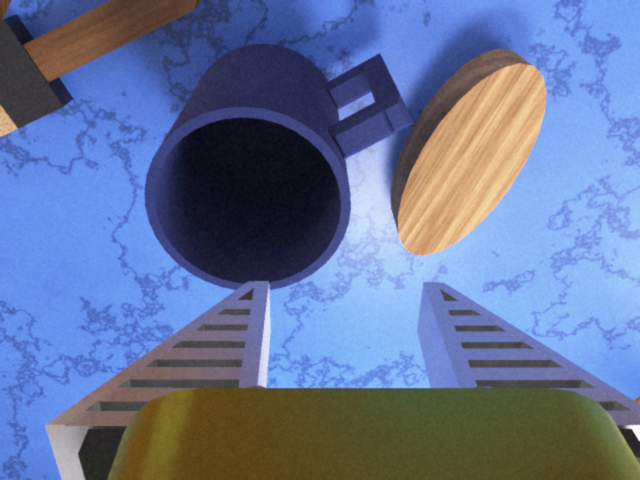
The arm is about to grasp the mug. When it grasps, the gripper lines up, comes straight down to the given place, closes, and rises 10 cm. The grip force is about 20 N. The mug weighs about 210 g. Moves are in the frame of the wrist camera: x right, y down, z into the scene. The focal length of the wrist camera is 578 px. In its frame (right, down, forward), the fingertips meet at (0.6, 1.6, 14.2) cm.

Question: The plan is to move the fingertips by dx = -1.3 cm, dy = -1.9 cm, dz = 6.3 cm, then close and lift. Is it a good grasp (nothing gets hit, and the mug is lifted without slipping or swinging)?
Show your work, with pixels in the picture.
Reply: Open fingertips: (247, 233) and (352, 234)
Their height above the table: 10.0 cm
Way in: clear.
Between the pads: nothing. They close 0.3 cm short of it.
Answer: No.
